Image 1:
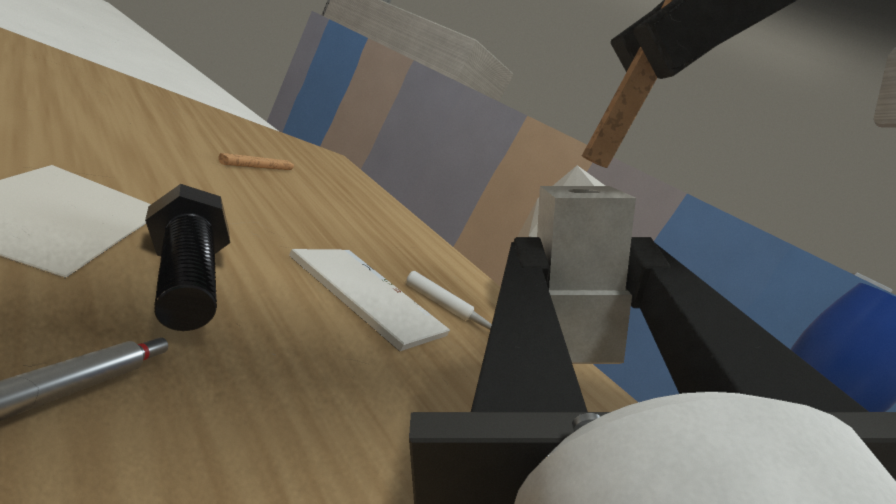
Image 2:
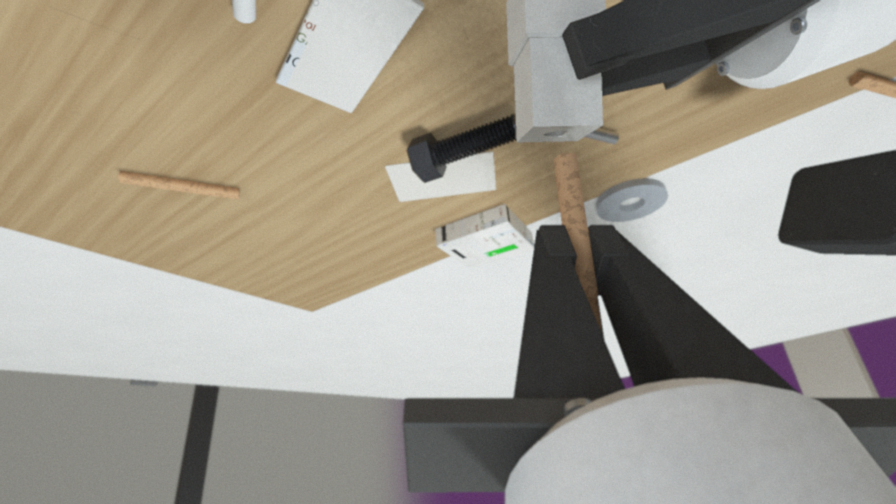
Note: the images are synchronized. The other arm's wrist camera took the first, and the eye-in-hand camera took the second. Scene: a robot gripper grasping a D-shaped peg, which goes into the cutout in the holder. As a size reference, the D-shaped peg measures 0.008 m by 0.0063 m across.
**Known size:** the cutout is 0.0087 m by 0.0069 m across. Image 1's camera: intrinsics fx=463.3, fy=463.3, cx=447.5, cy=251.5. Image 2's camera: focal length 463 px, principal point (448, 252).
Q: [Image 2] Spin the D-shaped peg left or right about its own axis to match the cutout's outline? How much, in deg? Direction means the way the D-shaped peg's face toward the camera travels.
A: 3° left
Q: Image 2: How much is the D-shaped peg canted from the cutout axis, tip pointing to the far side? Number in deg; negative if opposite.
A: 26
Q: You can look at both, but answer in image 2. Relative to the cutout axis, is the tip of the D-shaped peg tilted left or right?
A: left
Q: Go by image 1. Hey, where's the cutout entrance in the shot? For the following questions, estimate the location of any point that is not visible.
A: (584, 191)
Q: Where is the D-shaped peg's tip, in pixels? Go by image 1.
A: (594, 161)
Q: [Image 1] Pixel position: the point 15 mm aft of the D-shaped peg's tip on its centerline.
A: (621, 112)
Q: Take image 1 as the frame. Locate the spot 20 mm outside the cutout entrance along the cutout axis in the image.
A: (590, 120)
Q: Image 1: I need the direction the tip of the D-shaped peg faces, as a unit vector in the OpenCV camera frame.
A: [-0.44, 0.88, 0.19]
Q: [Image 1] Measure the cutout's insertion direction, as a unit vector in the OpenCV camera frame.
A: [0.00, 0.96, 0.29]
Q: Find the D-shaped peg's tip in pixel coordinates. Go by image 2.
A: (566, 159)
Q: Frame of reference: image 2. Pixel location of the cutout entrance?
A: (557, 134)
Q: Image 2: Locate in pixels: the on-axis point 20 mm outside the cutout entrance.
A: (559, 195)
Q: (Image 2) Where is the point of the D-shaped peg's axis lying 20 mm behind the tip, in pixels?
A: (573, 213)
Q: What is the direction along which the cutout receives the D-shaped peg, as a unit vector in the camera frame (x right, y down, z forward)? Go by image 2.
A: [-0.04, -1.00, -0.02]
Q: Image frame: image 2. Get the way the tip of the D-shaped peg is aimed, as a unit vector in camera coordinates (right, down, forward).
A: [-0.01, -0.90, 0.43]
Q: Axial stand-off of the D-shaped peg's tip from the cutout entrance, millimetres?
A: 8.7 mm
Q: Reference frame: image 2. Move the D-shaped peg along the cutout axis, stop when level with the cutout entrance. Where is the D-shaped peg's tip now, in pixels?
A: (565, 133)
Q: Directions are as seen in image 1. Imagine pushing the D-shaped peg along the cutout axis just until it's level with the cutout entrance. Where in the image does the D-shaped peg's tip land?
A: (591, 192)
